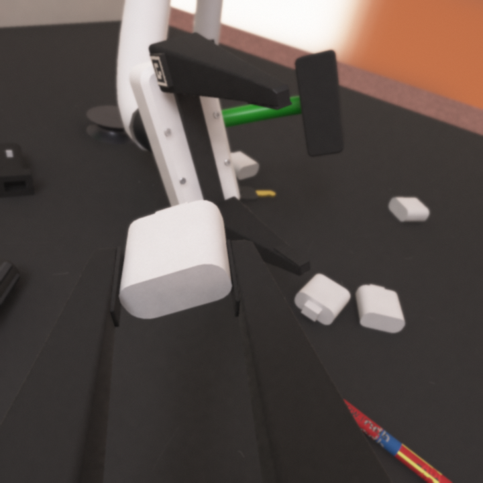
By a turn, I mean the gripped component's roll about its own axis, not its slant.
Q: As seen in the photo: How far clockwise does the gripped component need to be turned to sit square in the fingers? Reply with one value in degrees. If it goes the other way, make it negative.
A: 19

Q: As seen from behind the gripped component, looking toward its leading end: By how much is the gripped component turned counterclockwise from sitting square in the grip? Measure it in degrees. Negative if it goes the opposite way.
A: 19

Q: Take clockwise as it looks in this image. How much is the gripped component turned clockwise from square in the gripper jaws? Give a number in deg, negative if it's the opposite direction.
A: -19

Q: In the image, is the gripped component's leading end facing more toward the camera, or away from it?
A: Away

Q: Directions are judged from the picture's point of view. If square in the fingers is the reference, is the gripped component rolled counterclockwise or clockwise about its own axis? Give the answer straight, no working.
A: Counterclockwise
